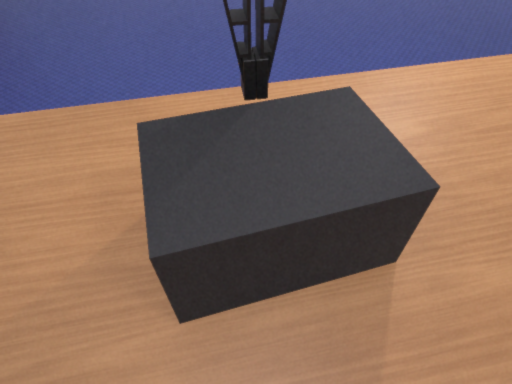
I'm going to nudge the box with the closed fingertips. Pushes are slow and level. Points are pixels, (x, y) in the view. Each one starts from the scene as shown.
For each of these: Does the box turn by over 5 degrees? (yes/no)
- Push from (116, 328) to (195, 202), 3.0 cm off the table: yes
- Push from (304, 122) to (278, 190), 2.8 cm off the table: yes
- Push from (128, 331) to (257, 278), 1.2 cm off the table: yes
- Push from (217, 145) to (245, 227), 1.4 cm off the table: yes
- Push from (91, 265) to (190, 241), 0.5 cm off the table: no
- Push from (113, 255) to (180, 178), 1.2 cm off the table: yes
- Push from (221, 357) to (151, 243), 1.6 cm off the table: yes
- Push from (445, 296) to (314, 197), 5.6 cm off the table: no
